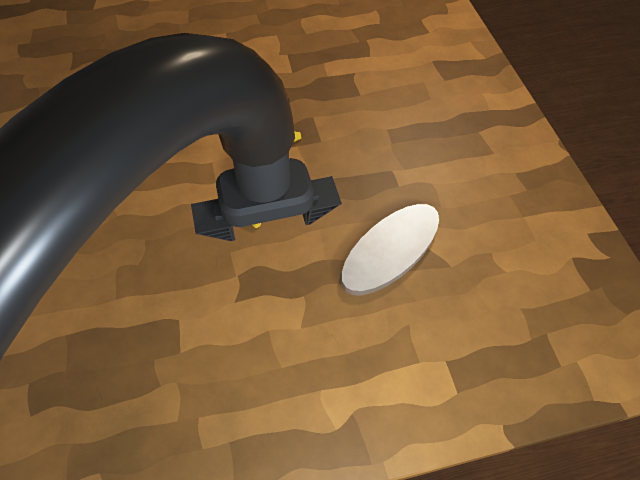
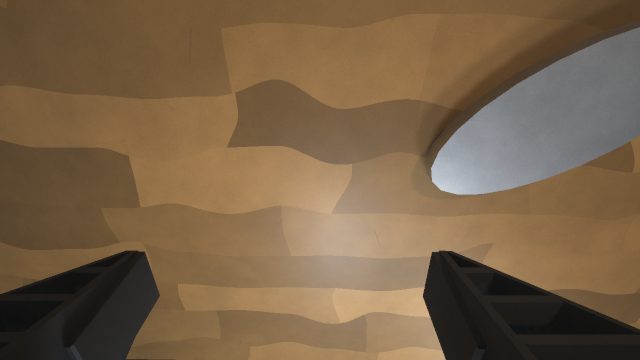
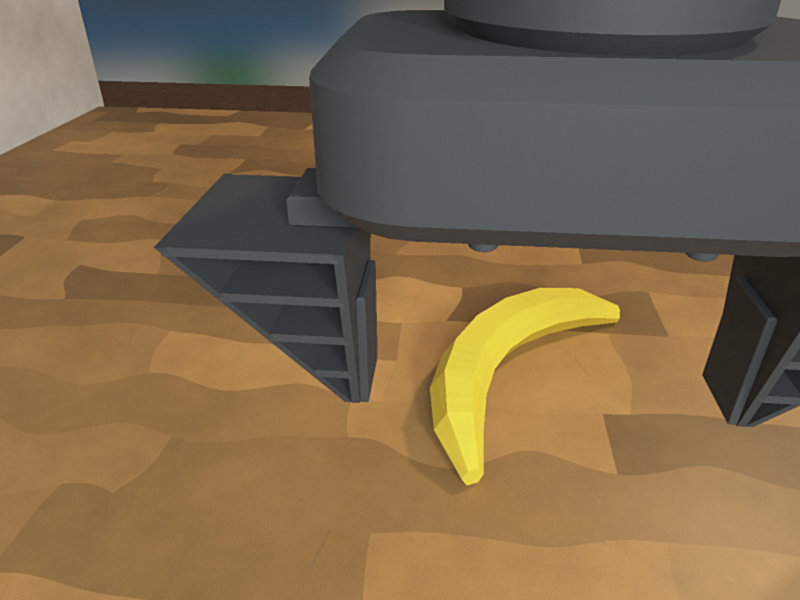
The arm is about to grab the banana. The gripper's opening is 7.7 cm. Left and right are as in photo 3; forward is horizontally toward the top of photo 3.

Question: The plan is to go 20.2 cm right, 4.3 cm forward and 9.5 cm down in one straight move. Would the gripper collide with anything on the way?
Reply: No
